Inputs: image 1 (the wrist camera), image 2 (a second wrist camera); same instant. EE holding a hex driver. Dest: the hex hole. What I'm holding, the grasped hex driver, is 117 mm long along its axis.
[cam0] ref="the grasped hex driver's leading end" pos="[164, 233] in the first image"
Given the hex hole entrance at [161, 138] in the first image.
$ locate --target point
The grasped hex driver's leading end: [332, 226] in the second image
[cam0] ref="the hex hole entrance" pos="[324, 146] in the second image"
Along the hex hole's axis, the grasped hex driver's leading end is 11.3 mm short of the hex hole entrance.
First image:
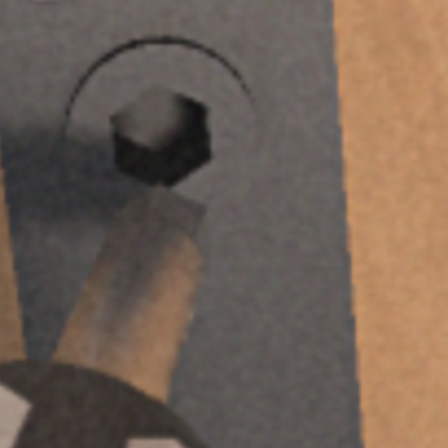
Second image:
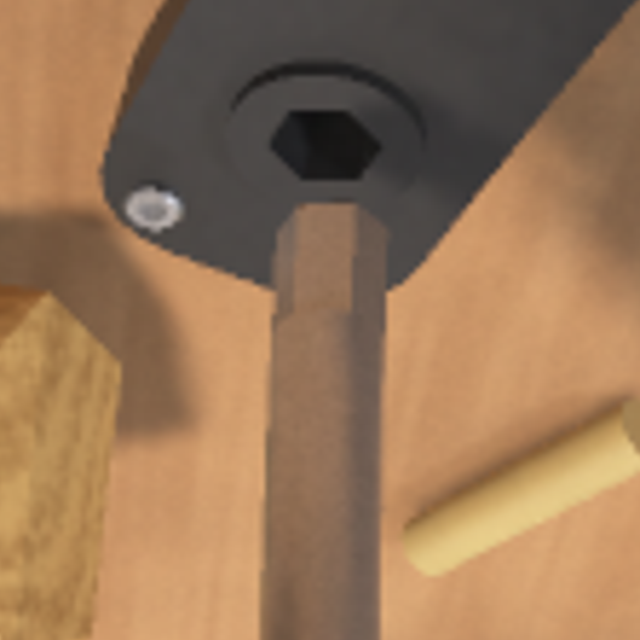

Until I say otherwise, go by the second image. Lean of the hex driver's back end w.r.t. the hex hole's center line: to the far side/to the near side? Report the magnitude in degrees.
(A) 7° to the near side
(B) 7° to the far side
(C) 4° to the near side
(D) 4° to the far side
B
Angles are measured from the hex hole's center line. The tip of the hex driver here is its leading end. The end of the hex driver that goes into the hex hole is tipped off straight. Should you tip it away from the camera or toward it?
away
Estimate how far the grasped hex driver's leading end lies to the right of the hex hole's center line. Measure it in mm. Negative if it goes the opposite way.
2
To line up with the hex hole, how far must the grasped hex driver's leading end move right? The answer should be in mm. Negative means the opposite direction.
-2
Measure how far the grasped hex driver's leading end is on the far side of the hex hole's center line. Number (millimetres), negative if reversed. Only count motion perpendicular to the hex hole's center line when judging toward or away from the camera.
-3
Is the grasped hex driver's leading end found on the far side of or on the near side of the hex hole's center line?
Near side
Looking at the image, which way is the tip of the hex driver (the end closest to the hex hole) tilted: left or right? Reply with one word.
left
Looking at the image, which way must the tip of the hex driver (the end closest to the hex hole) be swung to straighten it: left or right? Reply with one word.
right
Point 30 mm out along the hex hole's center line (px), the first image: [187, 280]
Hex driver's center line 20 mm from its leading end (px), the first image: [132, 317]
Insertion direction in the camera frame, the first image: [-0.04, -0.50, 0.87]
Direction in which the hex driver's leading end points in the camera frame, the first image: [0.13, -0.43, 0.89]
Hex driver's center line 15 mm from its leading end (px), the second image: [326, 399]
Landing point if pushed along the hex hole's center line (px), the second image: [354, 121]
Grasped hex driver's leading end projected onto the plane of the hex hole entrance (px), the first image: [155, 182]
